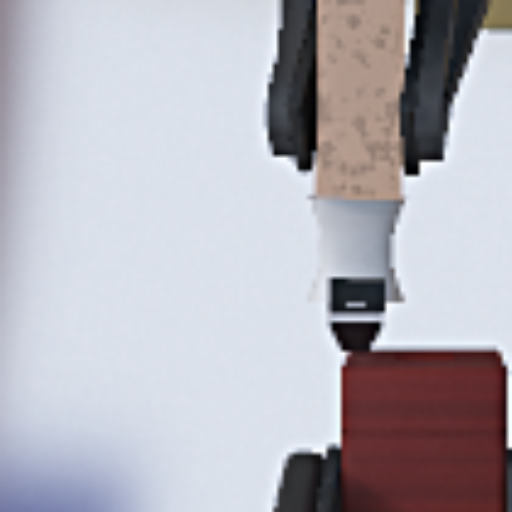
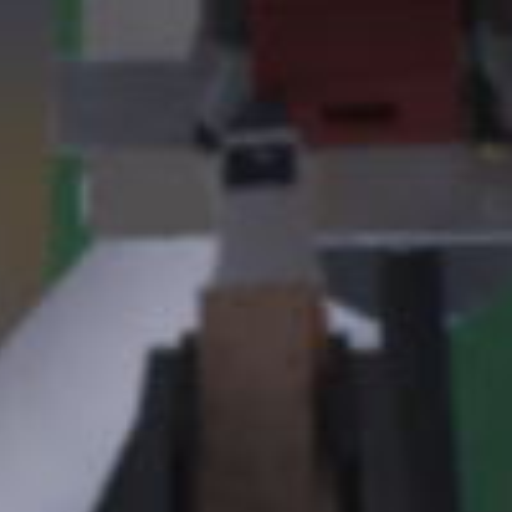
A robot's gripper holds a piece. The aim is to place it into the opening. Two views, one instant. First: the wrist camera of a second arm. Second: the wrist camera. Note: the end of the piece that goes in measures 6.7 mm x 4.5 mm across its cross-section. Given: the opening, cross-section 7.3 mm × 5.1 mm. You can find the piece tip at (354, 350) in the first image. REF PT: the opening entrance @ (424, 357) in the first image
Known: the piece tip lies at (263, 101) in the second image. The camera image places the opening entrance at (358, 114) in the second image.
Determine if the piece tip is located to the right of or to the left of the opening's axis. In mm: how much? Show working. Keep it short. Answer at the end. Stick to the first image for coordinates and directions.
Leading end at (354, 350), opening at (424, 357)
Gap along the axis ≈ 0.2 mm
Pushed straight in, it lands at (354, 352)
Its miss has a component of 69.5 px to the left
Scale that way ≈ 8.16 px/mm
Offset = 69.5 / 8.16 = 8.5 mm
Answer: 8.5 mm left
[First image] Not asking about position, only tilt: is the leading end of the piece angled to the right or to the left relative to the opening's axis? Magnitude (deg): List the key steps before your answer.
Leading end at (354, 350)
30 mm back along its center line: (358, 107)
If it were straight, that would be at (354, 107)
The difference has a component of 4.4 px to the right
At about 8.2 px/mm, that's 4.4 / 8.2 = 0.5 mm
Its tail end leans asin(0.5 / 30) = 1° that way, so its leading end points to the left
Answer: 1 deg left
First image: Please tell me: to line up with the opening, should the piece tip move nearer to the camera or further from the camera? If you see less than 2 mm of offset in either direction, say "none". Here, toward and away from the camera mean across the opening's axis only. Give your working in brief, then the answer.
The first image: leading end at (354, 350), opening at (424, 357)
The second image: leading end at (263, 101), opening at (358, 114)
Let g be the gap along the axis, d the offset away from the first image's camera, and s the offset to the right in the first image
s ≈ -8.5 mm
In the first image it looks 0.8 mm out along the axis: 0.99 g + 0.14 d = 0.8
In the second image it looks -1.2 mm out along the axis: 0.92 g - 0.4 d - 0.04 s = -1.2
Solving: g = 0.2 mm, d = 4.3 mm
Answer: Nearer
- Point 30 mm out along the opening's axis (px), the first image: (425, 107)
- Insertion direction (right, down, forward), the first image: [0.00, 1.00, 0.07]
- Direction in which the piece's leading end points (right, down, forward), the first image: [-0.02, 0.99, 0.10]
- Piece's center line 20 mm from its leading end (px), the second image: (265, 308)
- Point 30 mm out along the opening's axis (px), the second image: (361, 428)
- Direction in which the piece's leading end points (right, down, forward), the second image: [0.02, -0.89, 0.46]
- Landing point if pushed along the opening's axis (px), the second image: (264, 99)
